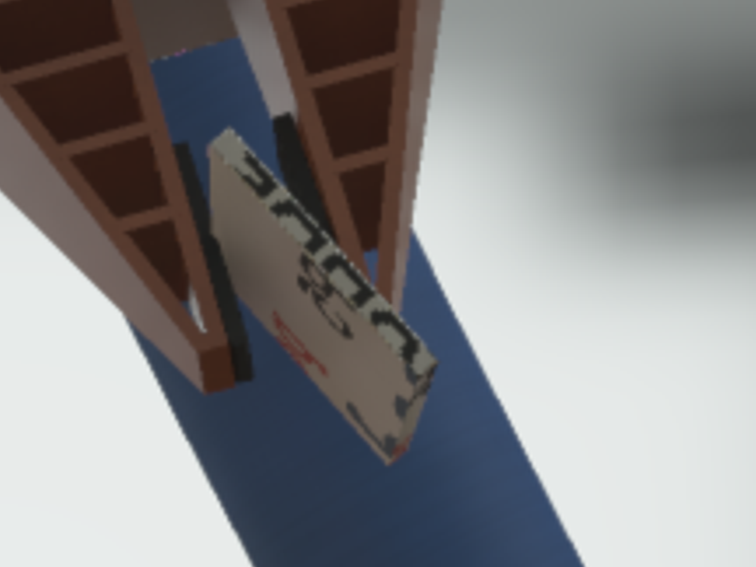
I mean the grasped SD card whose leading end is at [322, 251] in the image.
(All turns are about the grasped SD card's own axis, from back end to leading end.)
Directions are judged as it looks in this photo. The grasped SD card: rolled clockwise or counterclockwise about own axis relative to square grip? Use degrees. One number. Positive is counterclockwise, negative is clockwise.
26
